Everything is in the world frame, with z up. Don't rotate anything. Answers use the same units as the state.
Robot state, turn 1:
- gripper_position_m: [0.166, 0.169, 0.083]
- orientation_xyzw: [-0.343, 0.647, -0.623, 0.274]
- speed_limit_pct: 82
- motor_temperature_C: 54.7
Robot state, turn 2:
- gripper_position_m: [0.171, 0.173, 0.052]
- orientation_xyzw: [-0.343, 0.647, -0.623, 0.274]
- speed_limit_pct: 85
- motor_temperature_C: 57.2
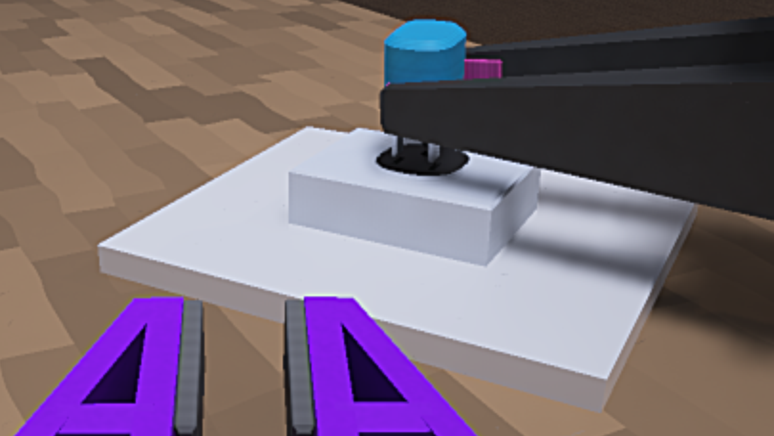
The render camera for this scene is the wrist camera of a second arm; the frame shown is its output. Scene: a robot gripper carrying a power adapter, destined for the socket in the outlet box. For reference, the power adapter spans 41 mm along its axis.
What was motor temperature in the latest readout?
57.2 C
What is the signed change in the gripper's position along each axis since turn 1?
[0.005, 0.004, -0.031]
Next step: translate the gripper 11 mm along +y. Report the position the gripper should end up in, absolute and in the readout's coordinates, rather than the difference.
[0.171, 0.184, 0.052]
